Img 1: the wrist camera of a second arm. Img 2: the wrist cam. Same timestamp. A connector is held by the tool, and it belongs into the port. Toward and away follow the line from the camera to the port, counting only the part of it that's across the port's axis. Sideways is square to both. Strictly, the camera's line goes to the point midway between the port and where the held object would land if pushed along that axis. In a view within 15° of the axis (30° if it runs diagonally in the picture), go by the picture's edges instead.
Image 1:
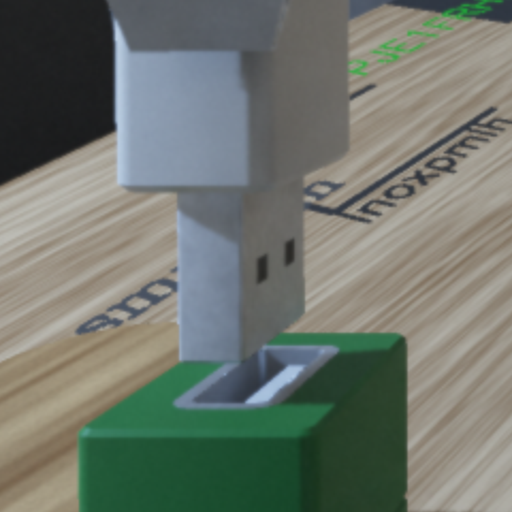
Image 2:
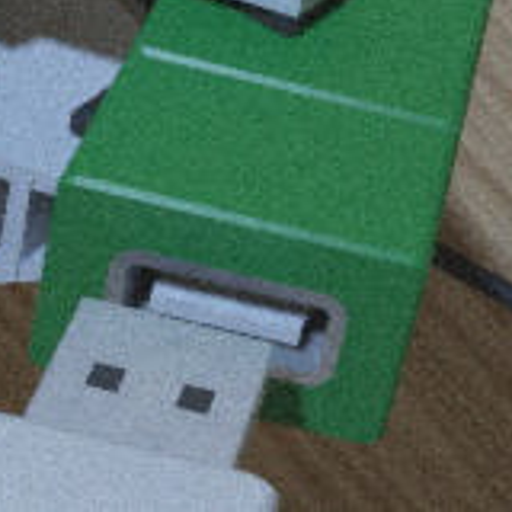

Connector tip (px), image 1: (246, 338)
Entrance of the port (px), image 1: (262, 374)
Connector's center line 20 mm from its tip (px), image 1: (243, 61)
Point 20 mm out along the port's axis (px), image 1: (260, 104)
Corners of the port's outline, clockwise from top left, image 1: (188, 403), (259, 349), (326, 349), (265, 403)
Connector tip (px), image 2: (174, 345)
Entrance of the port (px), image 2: (223, 318)
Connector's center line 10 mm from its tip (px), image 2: (120, 476)
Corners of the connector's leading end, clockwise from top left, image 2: (83, 293), (277, 341), (264, 395), (72, 348)
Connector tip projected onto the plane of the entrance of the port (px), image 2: (190, 306)
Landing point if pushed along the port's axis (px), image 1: (246, 384)
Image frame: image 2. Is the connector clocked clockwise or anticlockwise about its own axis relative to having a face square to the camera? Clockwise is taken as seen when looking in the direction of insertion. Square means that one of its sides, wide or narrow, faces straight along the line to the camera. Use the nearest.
Anticlockwise
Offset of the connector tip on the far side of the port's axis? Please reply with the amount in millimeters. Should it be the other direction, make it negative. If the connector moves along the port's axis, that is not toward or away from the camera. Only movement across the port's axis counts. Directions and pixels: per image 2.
0
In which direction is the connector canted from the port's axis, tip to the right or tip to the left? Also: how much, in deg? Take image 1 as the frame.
0 degrees
